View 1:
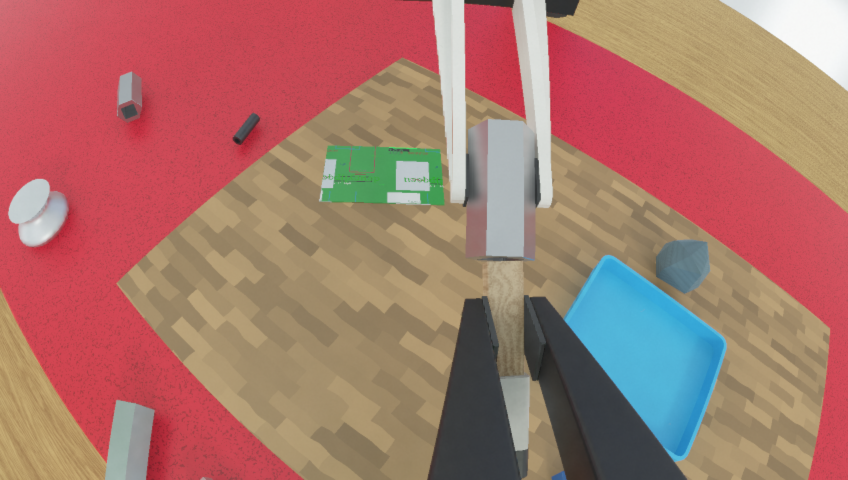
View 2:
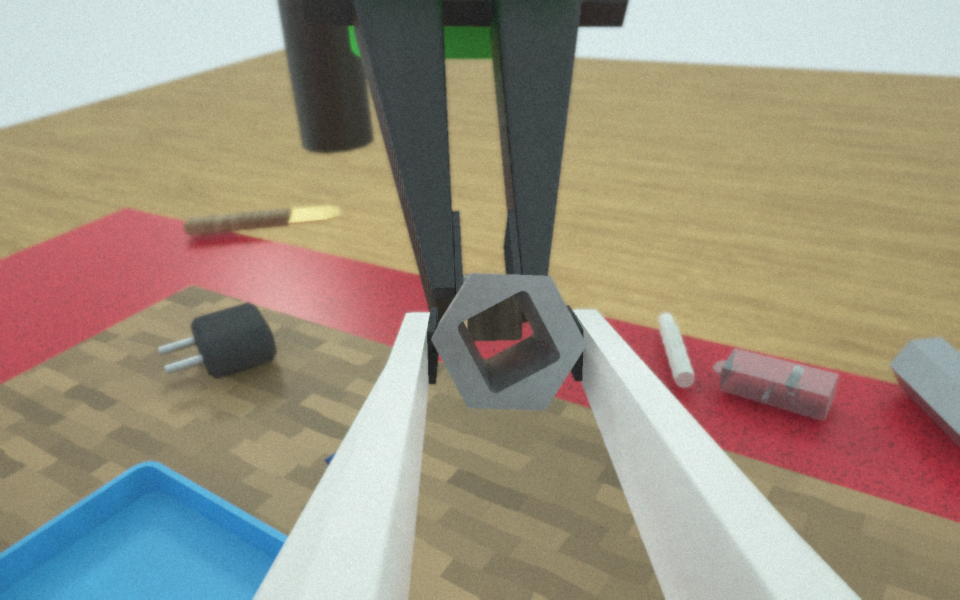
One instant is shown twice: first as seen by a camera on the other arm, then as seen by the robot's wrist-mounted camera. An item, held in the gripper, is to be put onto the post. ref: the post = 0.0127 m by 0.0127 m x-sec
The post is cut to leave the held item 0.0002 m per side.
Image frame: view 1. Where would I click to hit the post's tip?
[502, 262]

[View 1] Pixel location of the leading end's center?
[500, 259]

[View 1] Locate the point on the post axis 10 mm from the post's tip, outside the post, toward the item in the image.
[501, 234]

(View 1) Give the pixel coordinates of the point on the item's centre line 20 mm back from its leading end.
[501, 205]

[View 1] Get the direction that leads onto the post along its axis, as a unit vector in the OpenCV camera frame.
[0.01, 0.99, -0.12]

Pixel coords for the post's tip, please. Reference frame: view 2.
[494, 313]

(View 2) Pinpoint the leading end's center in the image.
[496, 322]

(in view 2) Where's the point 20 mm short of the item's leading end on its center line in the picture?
[500, 328]

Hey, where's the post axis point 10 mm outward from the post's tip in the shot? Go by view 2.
[498, 316]

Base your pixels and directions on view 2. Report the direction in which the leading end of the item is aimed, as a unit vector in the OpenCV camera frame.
[-0.02, -0.04, 1.00]

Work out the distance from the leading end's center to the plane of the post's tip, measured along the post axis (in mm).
1.2

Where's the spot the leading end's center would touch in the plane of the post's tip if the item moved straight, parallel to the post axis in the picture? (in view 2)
[495, 321]

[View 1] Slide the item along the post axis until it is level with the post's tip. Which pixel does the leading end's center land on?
[500, 262]

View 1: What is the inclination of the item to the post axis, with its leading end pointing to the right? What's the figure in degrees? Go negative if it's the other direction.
-3

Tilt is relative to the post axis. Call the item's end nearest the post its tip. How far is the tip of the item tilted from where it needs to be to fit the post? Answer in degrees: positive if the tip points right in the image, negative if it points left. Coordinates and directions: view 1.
-3°

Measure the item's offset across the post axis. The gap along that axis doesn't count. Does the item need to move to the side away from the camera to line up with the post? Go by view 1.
No

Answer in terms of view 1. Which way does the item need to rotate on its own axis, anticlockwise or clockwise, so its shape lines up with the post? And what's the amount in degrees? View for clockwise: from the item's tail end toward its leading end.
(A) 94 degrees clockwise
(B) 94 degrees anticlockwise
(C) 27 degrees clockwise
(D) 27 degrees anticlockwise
C

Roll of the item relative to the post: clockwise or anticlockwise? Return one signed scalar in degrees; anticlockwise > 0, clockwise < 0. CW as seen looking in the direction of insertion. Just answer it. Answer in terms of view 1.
27

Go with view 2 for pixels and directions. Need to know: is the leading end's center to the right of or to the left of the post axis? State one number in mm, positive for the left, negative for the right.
-0.2
